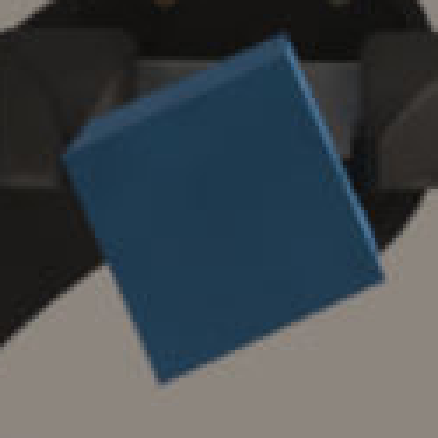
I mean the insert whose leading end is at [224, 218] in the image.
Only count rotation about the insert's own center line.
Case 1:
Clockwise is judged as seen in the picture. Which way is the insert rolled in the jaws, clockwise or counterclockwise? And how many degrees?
25 degrees counterclockwise
